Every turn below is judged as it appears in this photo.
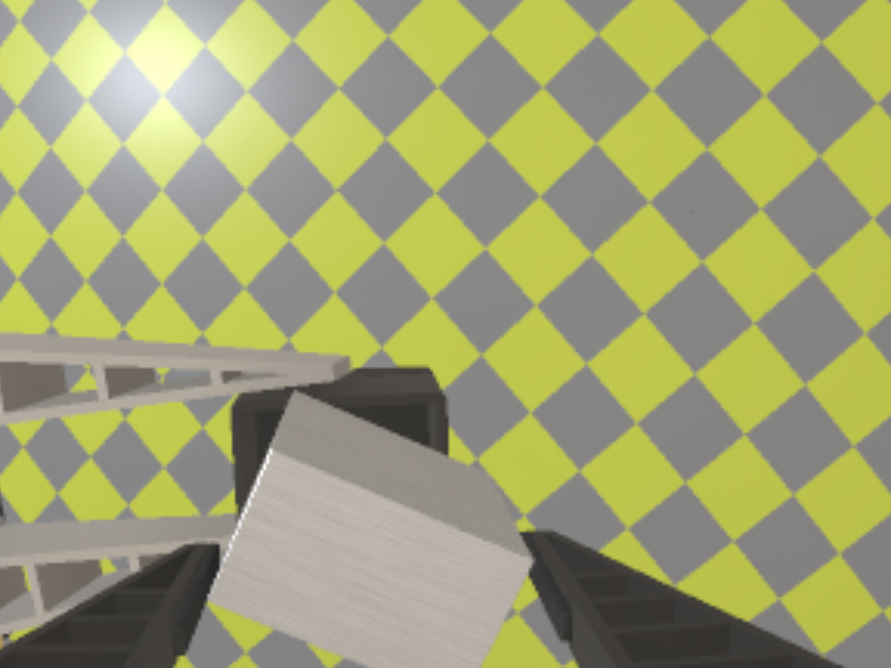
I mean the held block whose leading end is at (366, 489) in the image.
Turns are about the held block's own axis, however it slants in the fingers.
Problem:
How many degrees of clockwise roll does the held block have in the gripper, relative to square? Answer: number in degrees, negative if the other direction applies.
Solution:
+25.9
